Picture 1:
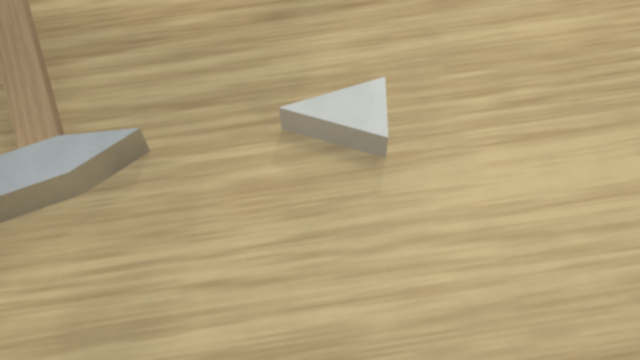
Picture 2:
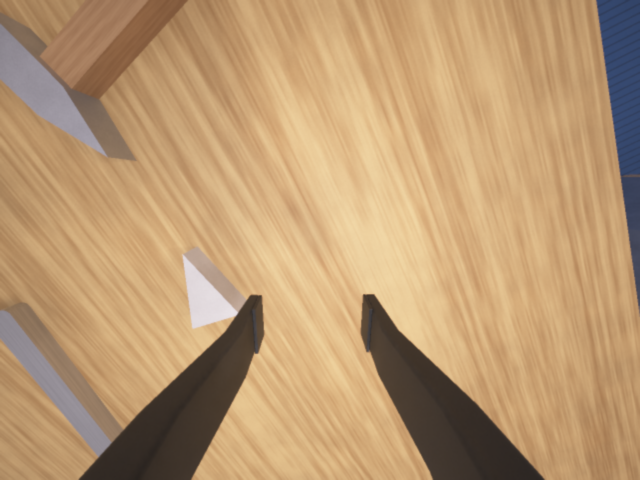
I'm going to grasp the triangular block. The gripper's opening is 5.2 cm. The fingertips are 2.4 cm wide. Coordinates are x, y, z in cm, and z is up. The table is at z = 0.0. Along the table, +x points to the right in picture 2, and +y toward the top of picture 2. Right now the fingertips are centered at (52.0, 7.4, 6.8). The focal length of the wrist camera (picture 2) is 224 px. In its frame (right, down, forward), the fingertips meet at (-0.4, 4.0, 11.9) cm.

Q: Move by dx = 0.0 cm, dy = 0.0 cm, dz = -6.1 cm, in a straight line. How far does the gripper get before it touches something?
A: All the way

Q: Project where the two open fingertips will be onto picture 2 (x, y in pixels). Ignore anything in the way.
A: (280, 270) and (345, 270)

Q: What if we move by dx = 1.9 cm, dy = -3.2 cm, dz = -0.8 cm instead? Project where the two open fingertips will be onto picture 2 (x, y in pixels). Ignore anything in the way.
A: (301, 354) and (387, 353)

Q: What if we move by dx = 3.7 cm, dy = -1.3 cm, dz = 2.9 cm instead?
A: (339, 378) and (460, 376)

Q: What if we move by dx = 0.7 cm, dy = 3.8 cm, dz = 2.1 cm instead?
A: (263, 260) and (393, 260)

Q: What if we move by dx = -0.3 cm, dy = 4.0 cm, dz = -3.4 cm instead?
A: (265, 228) and (347, 228)

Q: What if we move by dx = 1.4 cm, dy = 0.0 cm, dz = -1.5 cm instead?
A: (293, 299) and (379, 299)

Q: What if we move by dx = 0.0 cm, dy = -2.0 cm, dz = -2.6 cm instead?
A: (273, 319) and (352, 318)

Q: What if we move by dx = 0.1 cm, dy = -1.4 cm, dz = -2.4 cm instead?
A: (274, 312) and (353, 311)
